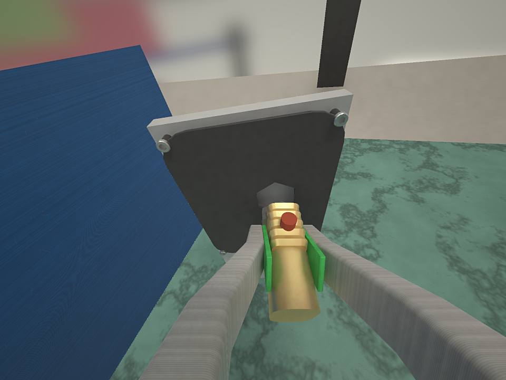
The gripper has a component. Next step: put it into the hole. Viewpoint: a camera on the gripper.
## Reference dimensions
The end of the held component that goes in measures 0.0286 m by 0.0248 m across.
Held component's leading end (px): (279, 213)
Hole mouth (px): (275, 198)
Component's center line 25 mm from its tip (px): (283, 247)
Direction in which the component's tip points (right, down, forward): [0.00, -0.71, 0.71]
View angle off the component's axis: 53°
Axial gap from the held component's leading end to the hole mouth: 7.8 mm
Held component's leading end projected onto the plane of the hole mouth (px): (277, 205)
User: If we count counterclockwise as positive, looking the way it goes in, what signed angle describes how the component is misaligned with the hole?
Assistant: -8°
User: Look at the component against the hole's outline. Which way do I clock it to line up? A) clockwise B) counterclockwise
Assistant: B
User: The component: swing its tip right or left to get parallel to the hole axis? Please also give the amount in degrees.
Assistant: 3° left
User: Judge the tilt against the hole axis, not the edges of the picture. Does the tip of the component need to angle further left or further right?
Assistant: Further left
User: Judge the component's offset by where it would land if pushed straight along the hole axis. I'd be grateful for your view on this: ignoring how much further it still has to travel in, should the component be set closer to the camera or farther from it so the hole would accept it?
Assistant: closer
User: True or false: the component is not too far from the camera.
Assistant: False
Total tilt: 3°
